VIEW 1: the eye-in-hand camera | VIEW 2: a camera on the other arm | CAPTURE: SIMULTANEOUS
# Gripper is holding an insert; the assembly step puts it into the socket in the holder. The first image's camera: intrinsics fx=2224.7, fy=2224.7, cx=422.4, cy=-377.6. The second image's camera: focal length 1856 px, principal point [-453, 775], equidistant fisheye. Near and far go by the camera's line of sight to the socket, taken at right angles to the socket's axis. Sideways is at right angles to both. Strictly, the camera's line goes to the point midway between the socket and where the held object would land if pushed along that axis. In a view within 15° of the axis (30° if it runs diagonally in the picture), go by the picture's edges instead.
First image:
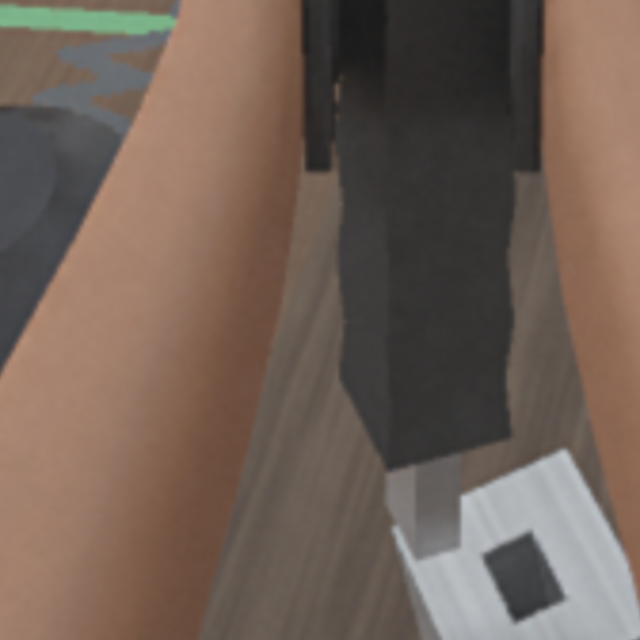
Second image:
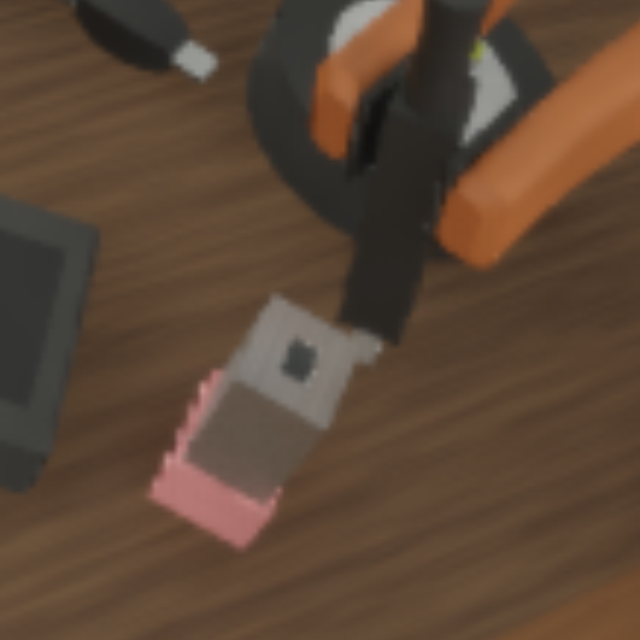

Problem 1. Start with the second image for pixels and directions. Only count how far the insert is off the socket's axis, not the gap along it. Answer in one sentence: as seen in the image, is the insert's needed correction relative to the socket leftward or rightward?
Its needed correction is leftward.
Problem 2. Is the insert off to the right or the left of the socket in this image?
The right
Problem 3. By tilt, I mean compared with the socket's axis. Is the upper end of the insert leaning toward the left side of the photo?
Yes
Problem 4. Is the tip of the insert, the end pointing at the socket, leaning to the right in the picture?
Yes
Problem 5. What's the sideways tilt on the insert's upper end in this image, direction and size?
Left, 11°
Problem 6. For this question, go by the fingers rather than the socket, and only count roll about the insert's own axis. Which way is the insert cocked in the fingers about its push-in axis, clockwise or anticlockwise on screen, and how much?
anticlockwise, 21°
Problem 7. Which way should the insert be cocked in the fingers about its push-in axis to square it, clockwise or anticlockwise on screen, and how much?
clockwise, 21°
